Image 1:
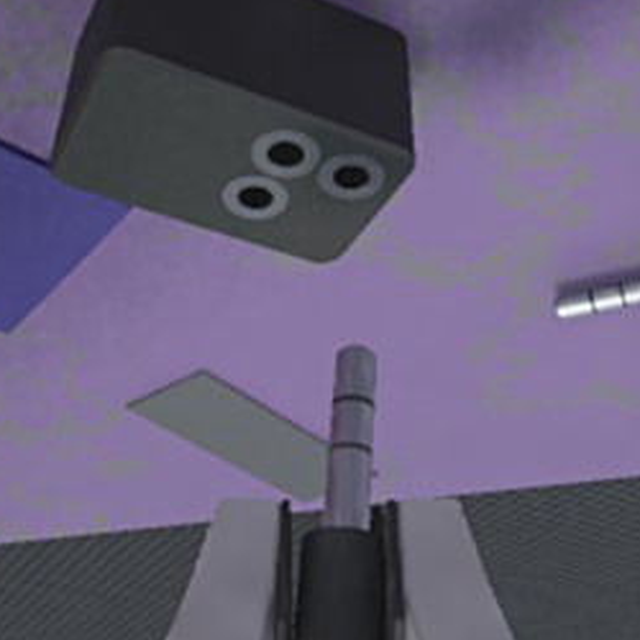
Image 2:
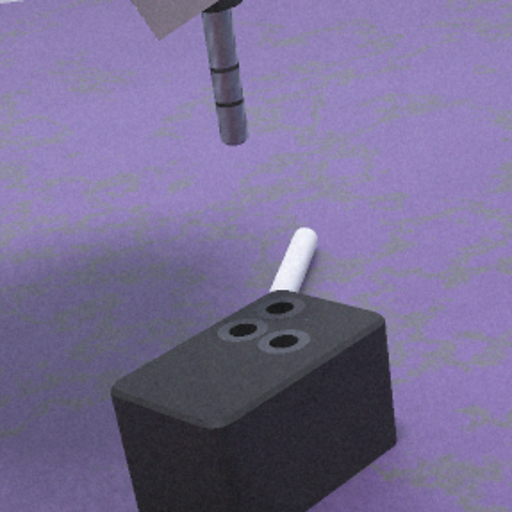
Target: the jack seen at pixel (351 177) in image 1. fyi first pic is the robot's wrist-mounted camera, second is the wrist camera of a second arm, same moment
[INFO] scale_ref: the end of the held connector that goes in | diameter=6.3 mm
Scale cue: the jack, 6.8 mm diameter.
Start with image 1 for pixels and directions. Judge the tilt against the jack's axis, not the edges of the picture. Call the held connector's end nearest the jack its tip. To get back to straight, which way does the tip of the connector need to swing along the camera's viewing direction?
Away from the camera
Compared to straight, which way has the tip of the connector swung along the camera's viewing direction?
Toward the camera
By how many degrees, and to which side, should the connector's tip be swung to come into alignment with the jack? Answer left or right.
4 degrees, left
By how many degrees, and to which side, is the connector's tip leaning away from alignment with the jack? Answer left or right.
4 degrees, right
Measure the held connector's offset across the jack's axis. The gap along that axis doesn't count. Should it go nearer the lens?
No
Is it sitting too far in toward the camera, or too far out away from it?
Too far in toward the camera
